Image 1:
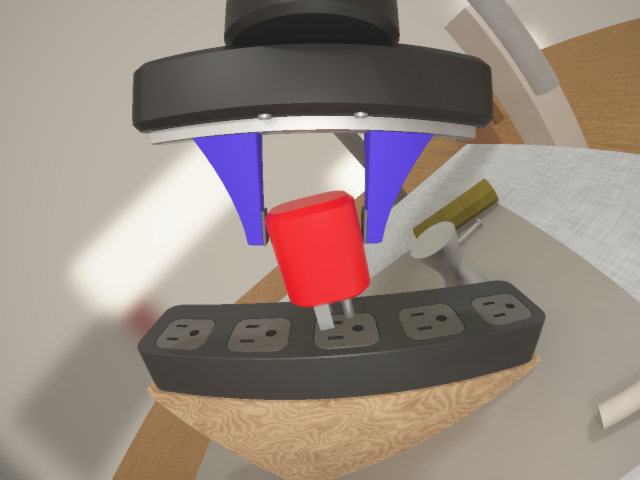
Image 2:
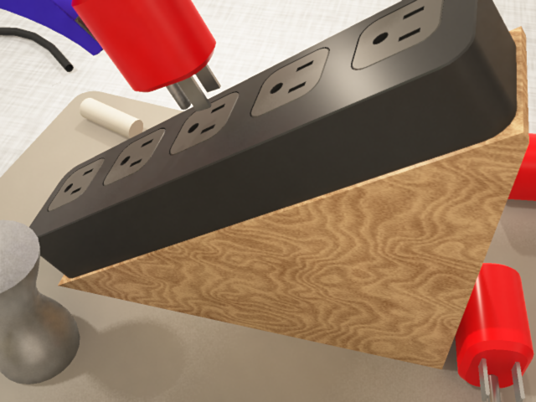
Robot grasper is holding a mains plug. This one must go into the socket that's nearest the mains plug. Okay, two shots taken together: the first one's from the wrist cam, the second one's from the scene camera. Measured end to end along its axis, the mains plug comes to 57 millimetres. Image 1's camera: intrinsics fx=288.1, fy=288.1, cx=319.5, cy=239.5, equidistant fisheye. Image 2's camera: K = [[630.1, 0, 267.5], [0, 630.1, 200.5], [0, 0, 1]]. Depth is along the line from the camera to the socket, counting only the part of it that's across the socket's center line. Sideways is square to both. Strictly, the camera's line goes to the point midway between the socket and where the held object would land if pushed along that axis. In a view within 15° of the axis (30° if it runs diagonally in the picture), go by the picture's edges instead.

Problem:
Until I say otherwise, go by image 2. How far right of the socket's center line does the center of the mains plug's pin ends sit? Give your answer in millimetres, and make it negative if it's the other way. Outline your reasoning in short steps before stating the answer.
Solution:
Tip at (198, 102), socket at (203, 123)
Gap along the axis ≈ 7.7 mm
Pushed straight in, it lands at (211, 117)
Its miss has a component of 9.9 px right
Scale that way ≈ 2.55 px/mm
Offset = 9.9 / 2.55 = 3.9 mm
=> 3.9

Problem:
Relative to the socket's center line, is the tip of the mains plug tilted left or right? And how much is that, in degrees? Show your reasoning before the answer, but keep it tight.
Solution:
Tip at (198, 102)
30 mm back along its center line: (155, 37)
If it were straight, that would be at (145, 43)
The difference has a component of 11.0 px right
At about 2.77 px/mm, that's 11.0 / 2.77 = 4.0 mm
Its back end leans asin(4.0 / 30) = 8° that way, so its tip points left
=> Left, 8 deg

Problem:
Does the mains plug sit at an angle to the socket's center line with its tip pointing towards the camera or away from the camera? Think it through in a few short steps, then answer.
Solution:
Tip at (198, 102)
30 mm back along its center line: (155, 37)
If it were straight, that would be at (145, 43)
The difference has a component of 1.3 px towards the camera
At about 0.57 px/mm, that's 1.3 / 0.57 = 2.3 mm
Its back end leans asin(2.3 / 30) = 4° that way, so its tip points away from the camera
=> Away

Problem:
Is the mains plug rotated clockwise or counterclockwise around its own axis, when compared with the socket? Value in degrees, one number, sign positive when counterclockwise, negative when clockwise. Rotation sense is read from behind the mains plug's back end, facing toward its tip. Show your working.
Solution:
Across its tip, its midline runs from (182, 108) to (216, 97)
Matched to the socket, that would run from (182, 107) to (215, 97)
So it's rolled about 2° counterclockwise
=> 2
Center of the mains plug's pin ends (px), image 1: (337, 318)
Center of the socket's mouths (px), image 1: (345, 329)
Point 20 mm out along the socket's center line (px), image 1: (343, 293)
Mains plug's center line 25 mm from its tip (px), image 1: (325, 272)
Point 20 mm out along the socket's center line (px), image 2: (169, 85)
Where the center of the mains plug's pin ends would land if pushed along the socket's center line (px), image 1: (338, 331)

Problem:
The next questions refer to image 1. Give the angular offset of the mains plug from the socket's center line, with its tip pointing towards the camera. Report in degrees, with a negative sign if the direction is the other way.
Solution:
-2
